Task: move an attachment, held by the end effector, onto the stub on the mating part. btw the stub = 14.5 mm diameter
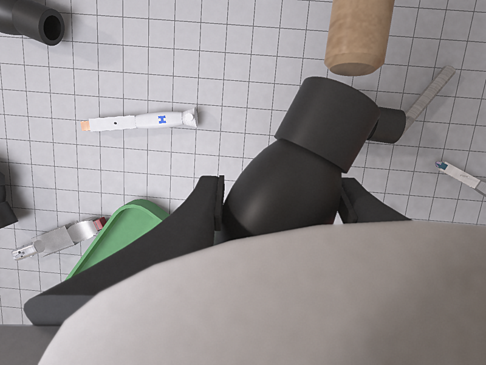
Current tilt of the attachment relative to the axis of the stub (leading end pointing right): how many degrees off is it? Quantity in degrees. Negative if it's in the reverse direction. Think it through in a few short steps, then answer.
Leading end at (340, 98)
30 mm back along its center line: (288, 192)
If it were straight, that would be at (324, 203)
The difference has a component of 36.5 px left
At about 3.52 px/mm, that's 36.5 / 3.52 = 10.4 mm
Its back end leans asin(10.4 / 30) = 20° that way, so its leading end points right
So: 20
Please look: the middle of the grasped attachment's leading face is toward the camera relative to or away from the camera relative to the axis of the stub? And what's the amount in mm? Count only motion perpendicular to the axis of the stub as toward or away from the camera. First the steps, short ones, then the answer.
Leading end at (340, 98), stub at (352, 69)
Gap along the axis ≈ 6.2 mm
Pushed straight on, it lands at (344, 75)
Its miss has a component of 5.6 px away from the camera
Scale that way ≈ 1.17 px/mm
Offset = 5.6 / 1.17 = 4.8 mm
So: away, 4.8 mm
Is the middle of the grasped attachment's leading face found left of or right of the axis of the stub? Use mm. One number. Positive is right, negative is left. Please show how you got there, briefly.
Leading end at (340, 98), stub at (352, 69)
Gap along the axis ≈ 6.2 mm
Pushed straight on, it lands at (344, 75)
Its miss has a component of 7.1 px left
Scale that way ≈ 3.97 px/mm
Offset = 7.1 / 3.97 = 1.8 mm
So: -1.8
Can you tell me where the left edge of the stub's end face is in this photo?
(329, 69)
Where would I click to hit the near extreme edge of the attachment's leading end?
(344, 82)
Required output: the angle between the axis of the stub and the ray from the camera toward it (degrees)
73°
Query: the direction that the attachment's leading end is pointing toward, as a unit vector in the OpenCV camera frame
[0.47, -0.88, -0.11]
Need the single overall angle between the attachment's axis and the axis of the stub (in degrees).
21°
